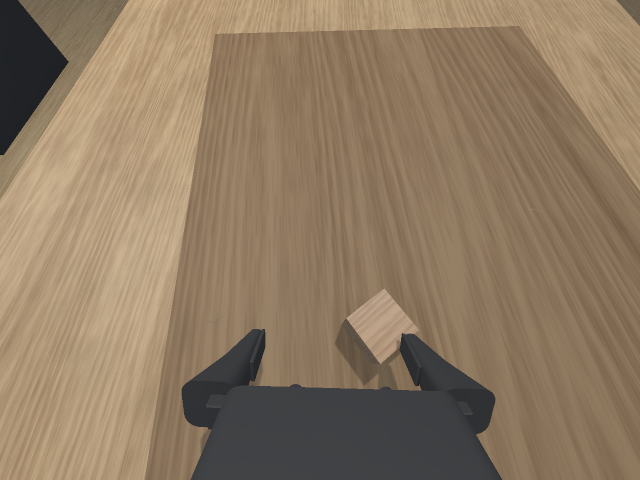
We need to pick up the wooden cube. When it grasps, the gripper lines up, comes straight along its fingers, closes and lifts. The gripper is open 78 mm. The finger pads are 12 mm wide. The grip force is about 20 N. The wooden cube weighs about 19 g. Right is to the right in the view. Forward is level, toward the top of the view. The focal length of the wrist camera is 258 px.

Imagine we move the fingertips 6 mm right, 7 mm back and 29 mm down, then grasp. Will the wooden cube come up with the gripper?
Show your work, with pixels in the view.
Open fingertips: (281, 352) and (398, 355)
Their height above the table: 7 mm
Way in: clear.
The fingers overlap it by 14 mm from their tips.
They only catch its edge, so the first finger pushes it aside.
Answer: No

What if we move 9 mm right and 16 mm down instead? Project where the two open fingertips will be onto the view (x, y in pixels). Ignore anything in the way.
(284, 339) and (406, 343)

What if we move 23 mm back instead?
(261, 383) and (406, 387)

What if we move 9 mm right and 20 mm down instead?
(284, 340) and (404, 344)

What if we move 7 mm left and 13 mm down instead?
(258, 339) and (383, 342)
